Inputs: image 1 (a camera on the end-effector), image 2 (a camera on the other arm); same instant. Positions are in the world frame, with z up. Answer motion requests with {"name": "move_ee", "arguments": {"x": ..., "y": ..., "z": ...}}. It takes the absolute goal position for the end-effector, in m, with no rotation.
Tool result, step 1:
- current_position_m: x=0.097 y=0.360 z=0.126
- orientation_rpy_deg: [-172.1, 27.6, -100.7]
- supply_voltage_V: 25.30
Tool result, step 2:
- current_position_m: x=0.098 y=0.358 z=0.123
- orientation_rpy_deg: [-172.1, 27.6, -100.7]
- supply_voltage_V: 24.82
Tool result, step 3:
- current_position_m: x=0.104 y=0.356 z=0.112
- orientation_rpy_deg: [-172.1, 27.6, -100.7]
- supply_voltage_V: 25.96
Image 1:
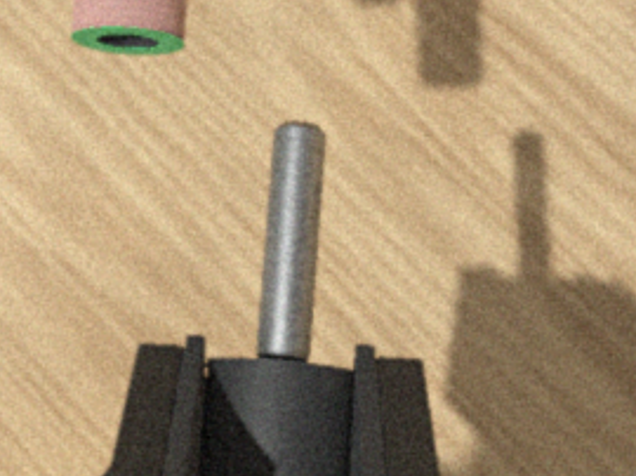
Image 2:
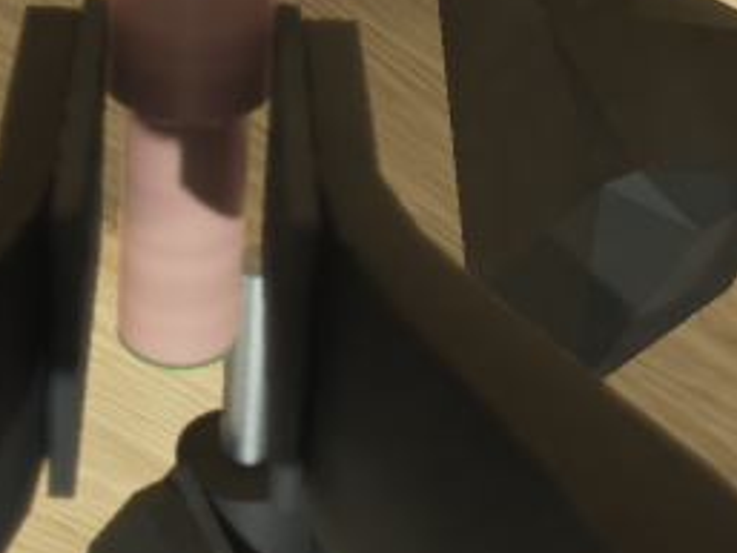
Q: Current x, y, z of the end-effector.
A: x=0.104 y=0.356 z=0.112
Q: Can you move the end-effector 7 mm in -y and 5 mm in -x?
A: {"name": "move_ee", "arguments": {"x": 0.099, "y": 0.349, "z": 0.112}}
